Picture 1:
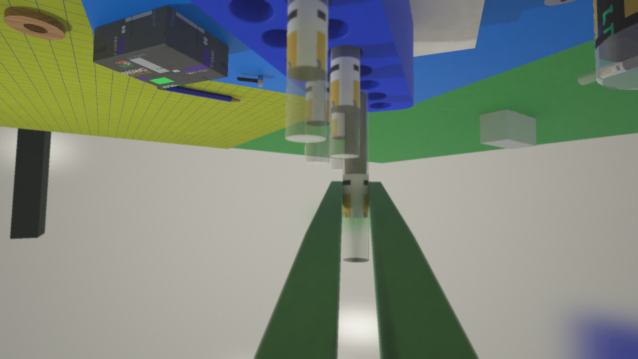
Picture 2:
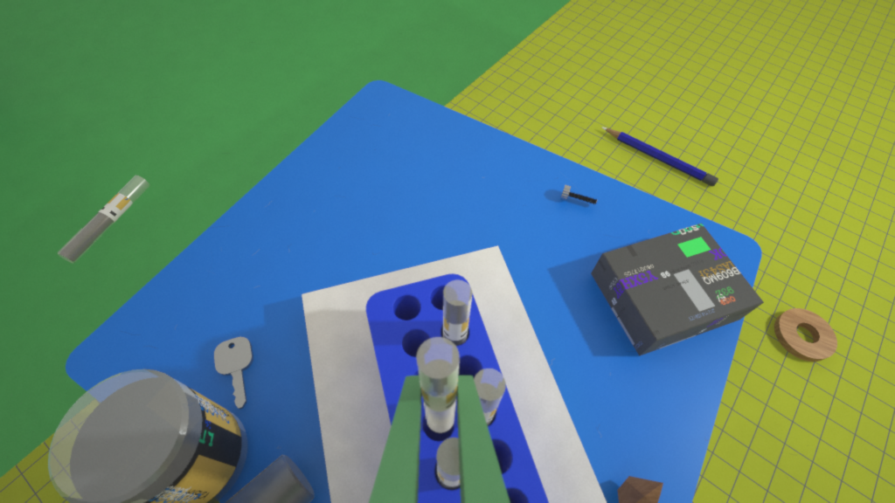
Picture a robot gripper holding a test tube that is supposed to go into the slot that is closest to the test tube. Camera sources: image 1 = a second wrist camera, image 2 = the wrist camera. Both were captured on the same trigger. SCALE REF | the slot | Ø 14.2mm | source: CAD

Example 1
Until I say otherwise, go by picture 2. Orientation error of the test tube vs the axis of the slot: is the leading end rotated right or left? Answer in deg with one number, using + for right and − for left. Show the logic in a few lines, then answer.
Leading end at (440, 418)
50 mm back along its center line: (439, 385)
If it were straight, that would be at (440, 385)
The difference has a component of 1.3 px left
At about 3.01 px/mm, that's 1.3 / 3.01 = 0.4 mm
Its rear end leans asin(0.4 / 50) = 0° that way
=> 0
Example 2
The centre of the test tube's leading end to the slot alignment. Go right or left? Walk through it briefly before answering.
Leading end at (440, 418), slot at (438, 424)
Gap along the axis ≈ 10.0 mm
Pushed straight in, it lands at (440, 423)
Its miss has a component of 1.7 px right
Scale that way ≈ 2.25 px/mm
Offset = 1.7 / 2.25 = 0.8 mm
=> left
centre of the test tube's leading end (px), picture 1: (355, 92)
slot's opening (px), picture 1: (357, 71)
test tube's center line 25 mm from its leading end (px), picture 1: (355, 145)
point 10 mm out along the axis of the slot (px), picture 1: (357, 92)
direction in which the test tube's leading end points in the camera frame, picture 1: [0.00, -1.00, 0.06]
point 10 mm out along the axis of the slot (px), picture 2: (438, 419)
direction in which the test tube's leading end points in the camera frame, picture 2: [0.00, 0.53, 0.85]
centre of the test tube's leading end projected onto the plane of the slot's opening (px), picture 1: (355, 71)
